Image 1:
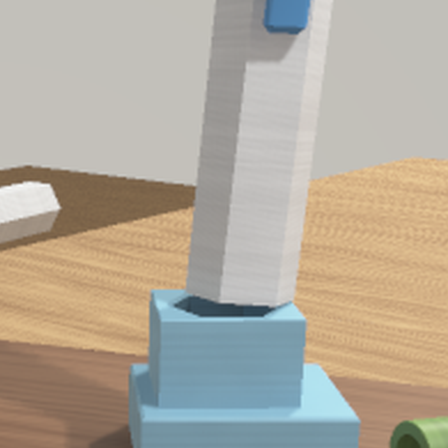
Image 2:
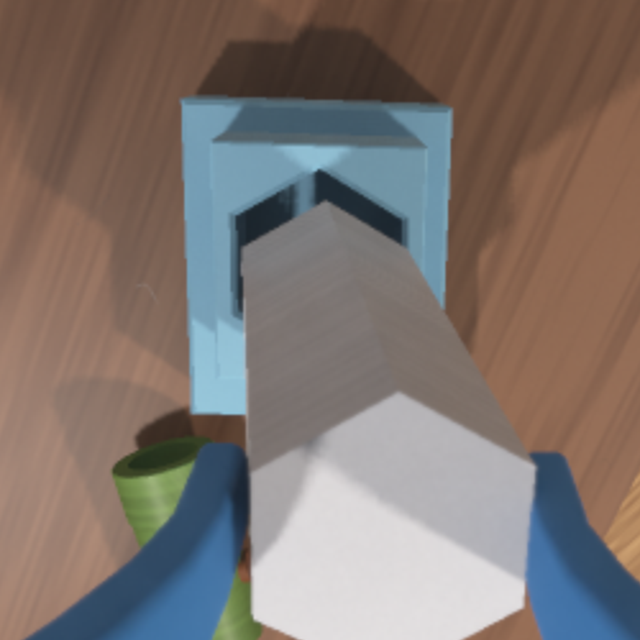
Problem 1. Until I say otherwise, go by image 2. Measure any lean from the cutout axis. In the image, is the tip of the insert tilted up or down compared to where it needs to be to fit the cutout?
up
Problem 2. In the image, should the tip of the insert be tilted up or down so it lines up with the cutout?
down
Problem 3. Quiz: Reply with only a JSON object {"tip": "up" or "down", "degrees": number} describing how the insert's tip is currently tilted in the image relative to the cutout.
{"tip": "up", "degrees": 5}
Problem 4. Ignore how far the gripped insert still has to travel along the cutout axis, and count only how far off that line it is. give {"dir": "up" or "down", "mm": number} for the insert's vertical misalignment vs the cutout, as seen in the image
{"dir": "down", "mm": 4.6}
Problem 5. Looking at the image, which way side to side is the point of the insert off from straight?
Left
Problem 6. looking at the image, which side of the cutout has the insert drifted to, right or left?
right
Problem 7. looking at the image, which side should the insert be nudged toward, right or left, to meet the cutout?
left
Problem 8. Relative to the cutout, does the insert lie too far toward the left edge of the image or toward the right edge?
It lies too far toward the right edge.
